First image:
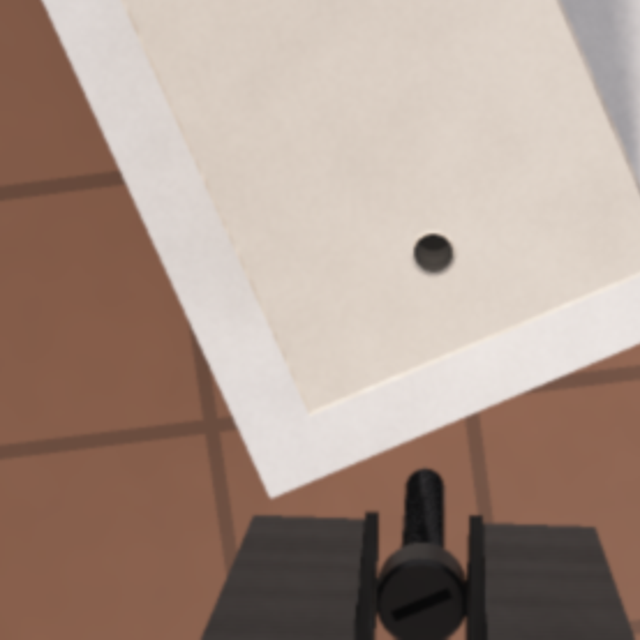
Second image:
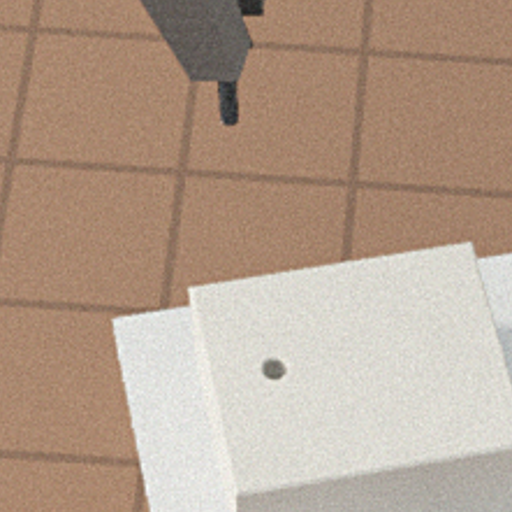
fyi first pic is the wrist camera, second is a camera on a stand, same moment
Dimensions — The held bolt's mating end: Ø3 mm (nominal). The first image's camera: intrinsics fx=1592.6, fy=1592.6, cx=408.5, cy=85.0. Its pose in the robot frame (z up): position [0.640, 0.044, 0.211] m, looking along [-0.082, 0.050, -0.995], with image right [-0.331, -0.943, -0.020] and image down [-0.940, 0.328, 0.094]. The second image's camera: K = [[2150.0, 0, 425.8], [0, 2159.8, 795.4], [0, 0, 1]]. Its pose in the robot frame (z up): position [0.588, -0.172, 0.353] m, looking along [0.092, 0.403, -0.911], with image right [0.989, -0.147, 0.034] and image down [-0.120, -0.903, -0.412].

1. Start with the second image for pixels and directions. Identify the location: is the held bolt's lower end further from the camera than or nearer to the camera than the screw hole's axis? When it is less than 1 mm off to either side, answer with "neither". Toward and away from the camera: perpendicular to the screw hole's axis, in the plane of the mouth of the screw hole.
Further

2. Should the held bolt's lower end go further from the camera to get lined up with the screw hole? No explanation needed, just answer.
No

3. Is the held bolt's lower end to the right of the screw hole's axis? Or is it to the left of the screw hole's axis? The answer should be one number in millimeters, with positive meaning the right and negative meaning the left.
-5
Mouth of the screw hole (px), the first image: (433, 253)
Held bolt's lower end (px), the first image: (425, 486)
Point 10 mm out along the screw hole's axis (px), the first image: (432, 272)
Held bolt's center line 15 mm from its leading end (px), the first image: (422, 564)
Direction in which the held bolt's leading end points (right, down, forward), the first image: [0.02, -0.09, 1.00]
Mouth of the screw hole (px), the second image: (274, 368)
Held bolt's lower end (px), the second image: (229, 119)
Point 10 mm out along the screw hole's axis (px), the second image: (273, 334)
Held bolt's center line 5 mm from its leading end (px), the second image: (228, 96)
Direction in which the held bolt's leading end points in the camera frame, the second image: [-0.03, 0.41, 0.91]
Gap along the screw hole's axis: 62 mm
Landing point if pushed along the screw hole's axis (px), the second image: (246, 361)
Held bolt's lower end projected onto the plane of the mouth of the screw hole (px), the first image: (430, 298)
